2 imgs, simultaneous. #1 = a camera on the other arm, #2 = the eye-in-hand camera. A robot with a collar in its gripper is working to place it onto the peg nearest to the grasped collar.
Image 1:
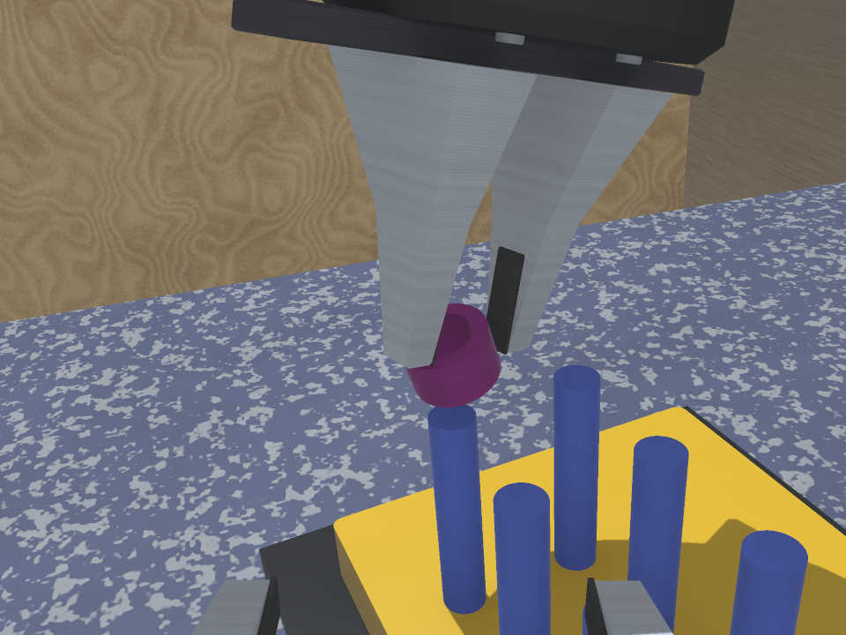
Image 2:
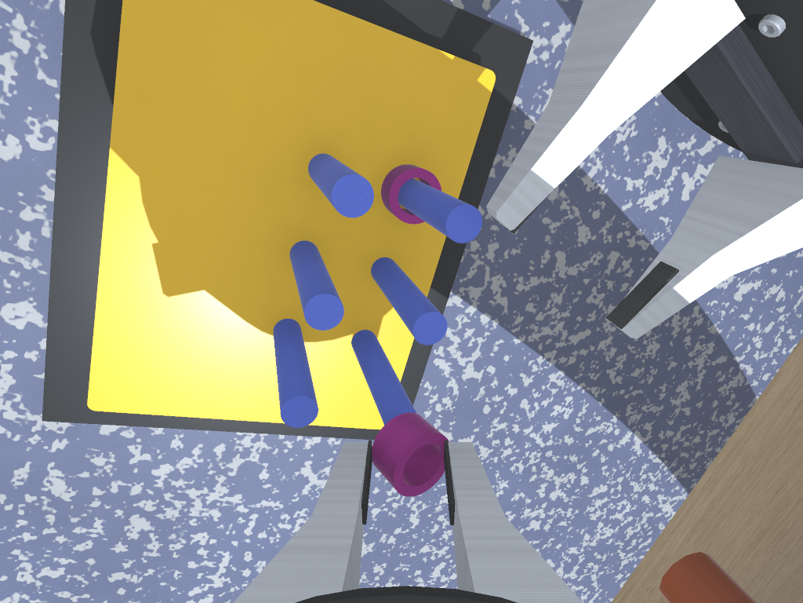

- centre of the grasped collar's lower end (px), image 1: (457, 374)
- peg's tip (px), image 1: (451, 415)
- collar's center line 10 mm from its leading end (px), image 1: (445, 342)
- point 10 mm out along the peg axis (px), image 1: (449, 378)
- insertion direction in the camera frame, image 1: [0.08, 0.88, 0.47]
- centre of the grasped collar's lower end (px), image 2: (399, 442)
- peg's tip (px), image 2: (400, 419)
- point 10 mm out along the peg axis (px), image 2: (409, 439)
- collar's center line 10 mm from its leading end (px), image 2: (418, 460)
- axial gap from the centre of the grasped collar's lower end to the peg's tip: 9.4 mm
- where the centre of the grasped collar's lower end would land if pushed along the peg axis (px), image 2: (391, 423)
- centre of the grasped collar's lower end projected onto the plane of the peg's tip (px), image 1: (459, 408)
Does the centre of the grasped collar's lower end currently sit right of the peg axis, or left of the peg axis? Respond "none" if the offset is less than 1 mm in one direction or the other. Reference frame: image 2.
left
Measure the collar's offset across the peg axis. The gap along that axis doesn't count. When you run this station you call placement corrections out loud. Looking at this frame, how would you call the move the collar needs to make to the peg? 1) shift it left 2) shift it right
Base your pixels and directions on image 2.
2
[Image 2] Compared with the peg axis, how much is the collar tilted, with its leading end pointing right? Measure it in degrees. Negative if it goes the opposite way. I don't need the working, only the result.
-17
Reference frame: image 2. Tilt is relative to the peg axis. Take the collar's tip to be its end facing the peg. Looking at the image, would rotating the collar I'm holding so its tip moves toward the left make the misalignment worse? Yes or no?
Yes
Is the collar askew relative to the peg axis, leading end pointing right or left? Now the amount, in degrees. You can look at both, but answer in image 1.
13° right
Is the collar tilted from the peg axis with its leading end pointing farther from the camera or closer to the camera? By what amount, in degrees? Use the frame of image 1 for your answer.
12° farther
